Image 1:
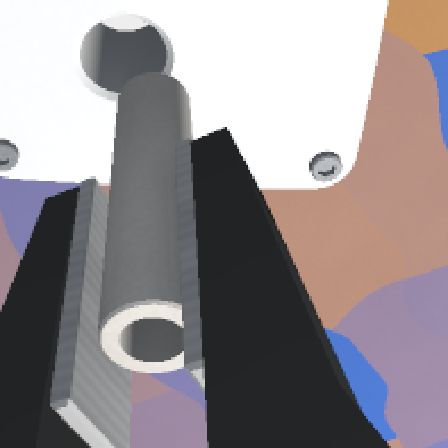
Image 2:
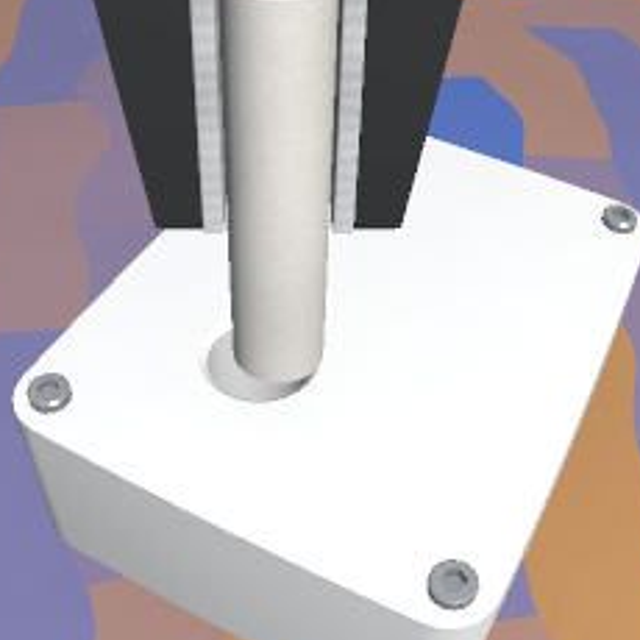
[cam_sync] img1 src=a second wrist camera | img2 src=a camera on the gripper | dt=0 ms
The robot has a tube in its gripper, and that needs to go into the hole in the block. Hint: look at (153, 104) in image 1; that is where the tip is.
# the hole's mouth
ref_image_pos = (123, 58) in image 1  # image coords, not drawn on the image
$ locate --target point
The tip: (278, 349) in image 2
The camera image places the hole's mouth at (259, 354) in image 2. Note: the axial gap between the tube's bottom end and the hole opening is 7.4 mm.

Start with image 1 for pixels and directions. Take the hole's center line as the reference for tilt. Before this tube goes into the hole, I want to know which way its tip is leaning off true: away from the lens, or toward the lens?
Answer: Away from the lens

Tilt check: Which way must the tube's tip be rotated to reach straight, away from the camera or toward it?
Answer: The tip must be rotated 2° toward the camera.

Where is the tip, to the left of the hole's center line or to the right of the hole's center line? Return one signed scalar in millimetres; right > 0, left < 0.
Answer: 4.8

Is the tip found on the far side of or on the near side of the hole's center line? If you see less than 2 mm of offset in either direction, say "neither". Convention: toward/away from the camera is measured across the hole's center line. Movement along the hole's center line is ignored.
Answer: far side

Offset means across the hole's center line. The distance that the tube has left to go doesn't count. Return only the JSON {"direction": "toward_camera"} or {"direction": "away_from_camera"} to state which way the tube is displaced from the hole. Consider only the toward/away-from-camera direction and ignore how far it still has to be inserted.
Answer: {"direction": "away_from_camera"}
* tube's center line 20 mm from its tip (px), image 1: (153, 178)
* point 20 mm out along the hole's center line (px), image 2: (257, 240)
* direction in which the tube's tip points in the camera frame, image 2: [0.00, 0.73, 0.69]
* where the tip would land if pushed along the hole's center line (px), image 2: (278, 388)
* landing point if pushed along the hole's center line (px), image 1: (153, 80)

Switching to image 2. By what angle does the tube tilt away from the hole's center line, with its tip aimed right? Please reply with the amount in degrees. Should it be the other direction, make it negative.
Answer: 0
